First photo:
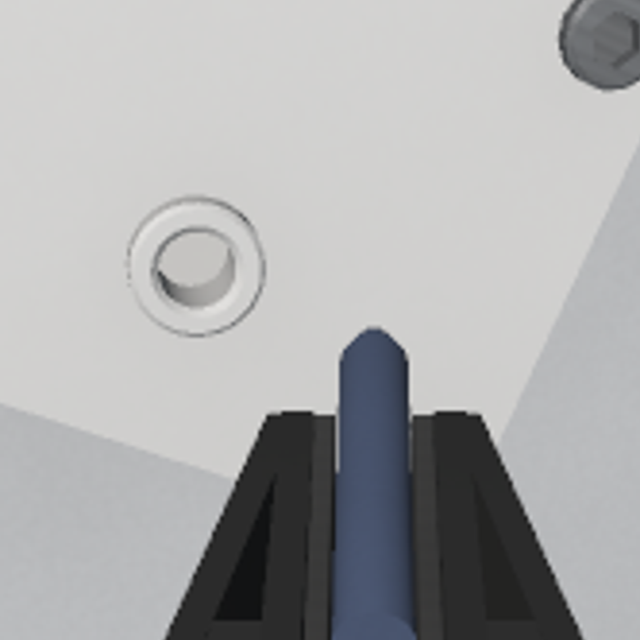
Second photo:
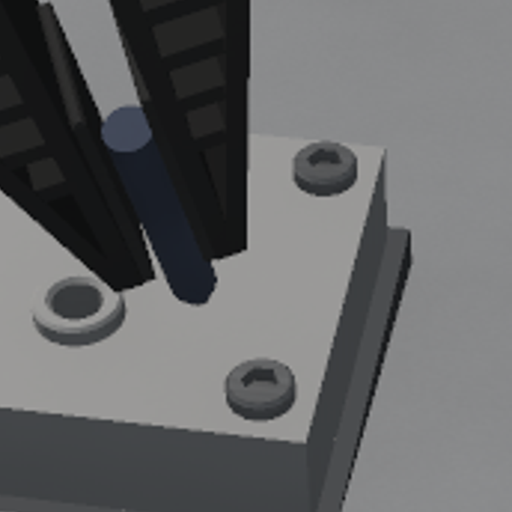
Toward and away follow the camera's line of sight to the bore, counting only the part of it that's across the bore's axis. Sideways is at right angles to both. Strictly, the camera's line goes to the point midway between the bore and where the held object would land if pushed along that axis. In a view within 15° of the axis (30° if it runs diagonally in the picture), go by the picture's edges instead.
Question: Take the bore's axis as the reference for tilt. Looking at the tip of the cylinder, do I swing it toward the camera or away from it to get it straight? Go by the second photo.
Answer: Toward

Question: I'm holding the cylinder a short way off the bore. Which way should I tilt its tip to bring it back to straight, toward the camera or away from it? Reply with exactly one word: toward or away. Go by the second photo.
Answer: toward

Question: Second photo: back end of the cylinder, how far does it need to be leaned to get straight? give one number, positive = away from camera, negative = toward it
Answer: +17°

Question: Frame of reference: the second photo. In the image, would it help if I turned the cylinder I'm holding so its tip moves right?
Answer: No

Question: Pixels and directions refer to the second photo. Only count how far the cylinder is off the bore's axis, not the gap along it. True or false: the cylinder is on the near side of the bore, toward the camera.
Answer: True

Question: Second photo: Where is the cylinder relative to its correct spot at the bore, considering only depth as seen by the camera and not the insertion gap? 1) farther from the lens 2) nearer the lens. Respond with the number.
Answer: 2

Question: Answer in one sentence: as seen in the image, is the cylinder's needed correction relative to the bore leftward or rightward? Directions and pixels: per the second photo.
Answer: Its needed correction is leftward.
